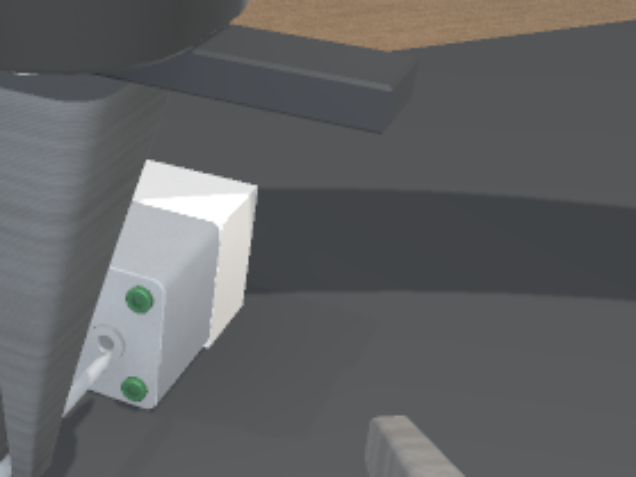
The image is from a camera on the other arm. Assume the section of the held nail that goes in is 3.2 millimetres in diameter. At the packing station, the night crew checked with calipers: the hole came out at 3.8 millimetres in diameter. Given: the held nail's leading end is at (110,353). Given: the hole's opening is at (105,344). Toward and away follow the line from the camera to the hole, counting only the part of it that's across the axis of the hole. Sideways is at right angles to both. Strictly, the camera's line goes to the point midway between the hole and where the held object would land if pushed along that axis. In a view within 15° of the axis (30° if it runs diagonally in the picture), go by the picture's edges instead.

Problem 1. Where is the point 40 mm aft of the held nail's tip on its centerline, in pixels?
(17,455)

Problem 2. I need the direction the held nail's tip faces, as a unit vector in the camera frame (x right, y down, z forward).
[0.47, -0.50, 0.73]

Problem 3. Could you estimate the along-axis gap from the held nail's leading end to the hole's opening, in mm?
1.7 mm

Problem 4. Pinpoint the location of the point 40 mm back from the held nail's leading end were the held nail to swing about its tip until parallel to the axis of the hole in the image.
(16,455)

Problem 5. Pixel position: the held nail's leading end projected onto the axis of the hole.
(101,347)
